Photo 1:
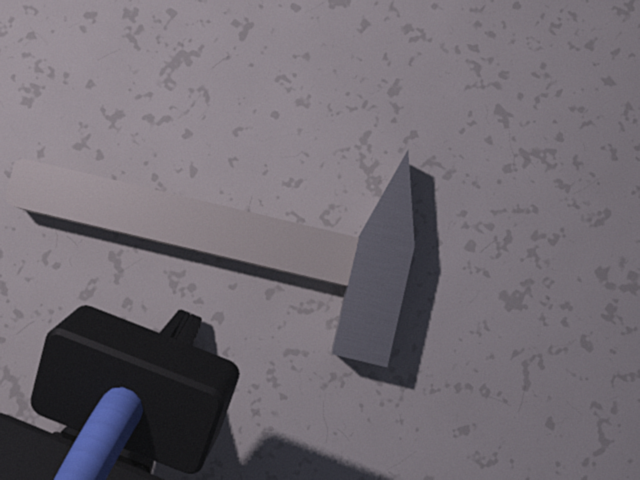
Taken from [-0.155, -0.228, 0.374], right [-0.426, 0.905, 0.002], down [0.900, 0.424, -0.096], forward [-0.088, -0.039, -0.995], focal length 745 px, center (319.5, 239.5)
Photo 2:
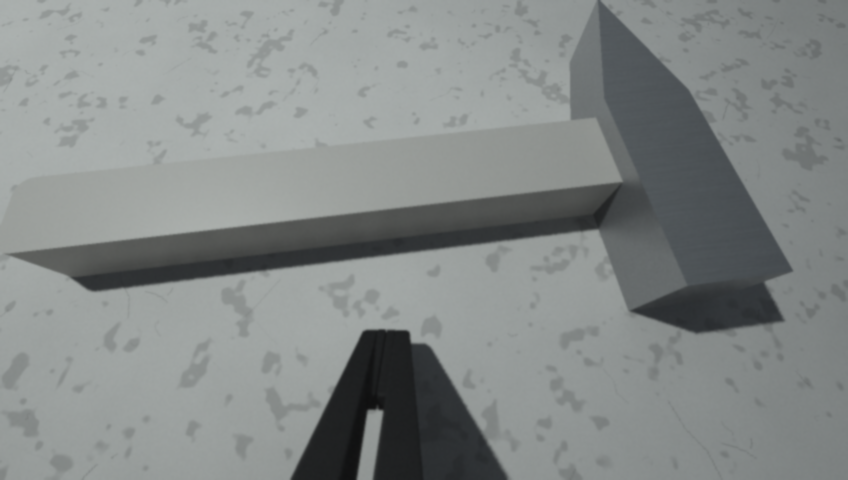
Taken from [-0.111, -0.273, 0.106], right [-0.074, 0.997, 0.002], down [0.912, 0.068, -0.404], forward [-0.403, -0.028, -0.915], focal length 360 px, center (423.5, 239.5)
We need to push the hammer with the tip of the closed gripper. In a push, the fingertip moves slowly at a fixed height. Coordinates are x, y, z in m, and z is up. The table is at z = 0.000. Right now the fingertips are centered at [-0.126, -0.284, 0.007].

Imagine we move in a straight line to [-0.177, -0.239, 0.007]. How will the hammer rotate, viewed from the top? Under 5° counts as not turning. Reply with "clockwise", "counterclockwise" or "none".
clockwise
